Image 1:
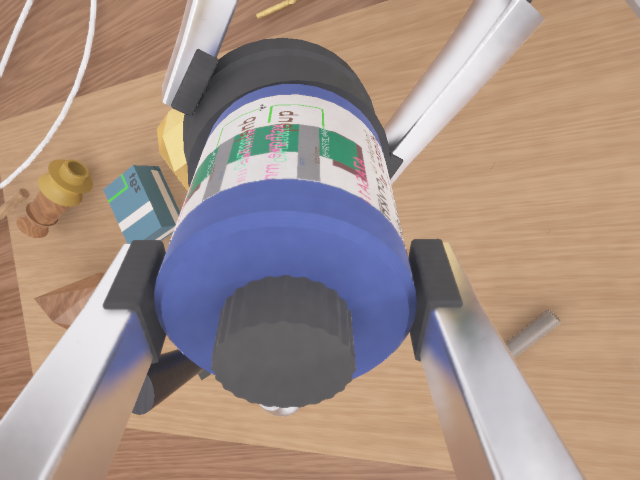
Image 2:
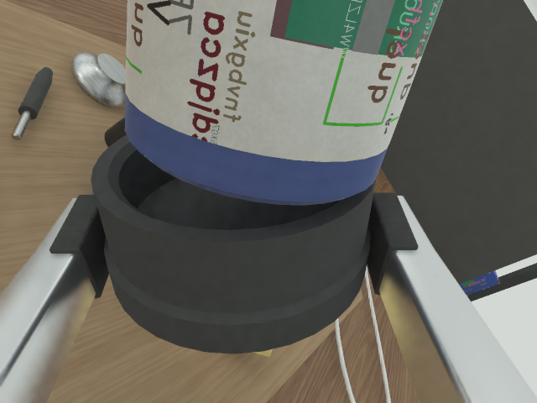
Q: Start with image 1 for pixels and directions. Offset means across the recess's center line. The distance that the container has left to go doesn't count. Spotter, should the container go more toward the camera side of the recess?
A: No
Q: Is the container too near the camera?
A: Yes
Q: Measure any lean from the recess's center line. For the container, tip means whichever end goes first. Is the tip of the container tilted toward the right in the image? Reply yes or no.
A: yes
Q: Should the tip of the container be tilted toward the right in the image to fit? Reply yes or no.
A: no
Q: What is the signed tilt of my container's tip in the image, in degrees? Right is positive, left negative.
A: 10.1°
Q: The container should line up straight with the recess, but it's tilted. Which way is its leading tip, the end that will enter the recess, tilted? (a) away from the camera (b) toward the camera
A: a
